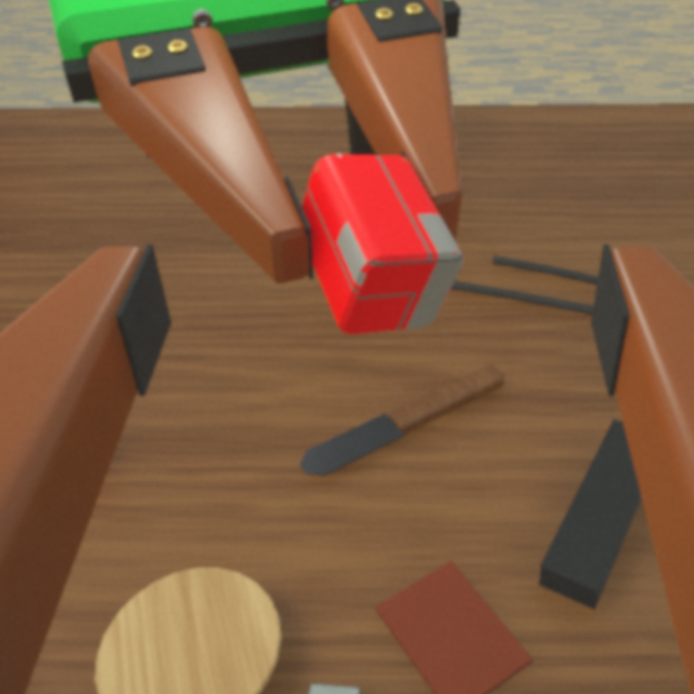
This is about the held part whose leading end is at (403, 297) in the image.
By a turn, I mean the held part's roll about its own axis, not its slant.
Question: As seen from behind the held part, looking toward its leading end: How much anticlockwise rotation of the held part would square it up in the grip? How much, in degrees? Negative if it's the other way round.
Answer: -15.6
